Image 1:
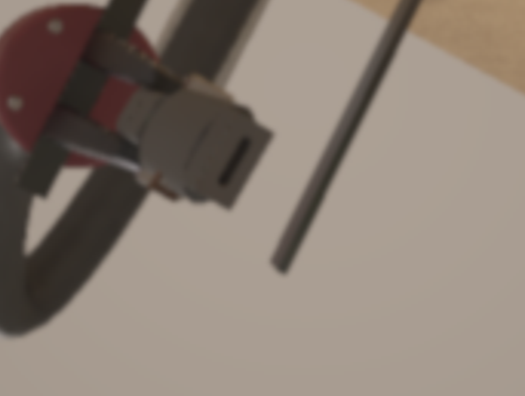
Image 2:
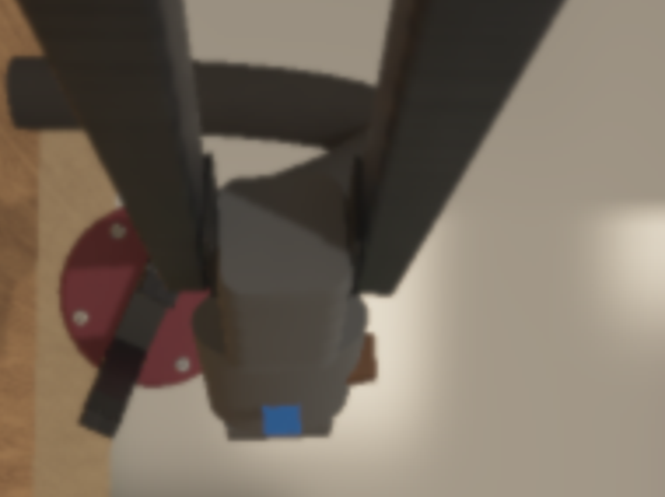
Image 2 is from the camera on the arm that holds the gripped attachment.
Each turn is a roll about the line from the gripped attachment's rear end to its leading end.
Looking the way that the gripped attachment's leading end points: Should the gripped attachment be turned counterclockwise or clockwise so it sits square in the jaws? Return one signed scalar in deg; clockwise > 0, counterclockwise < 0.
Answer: 4
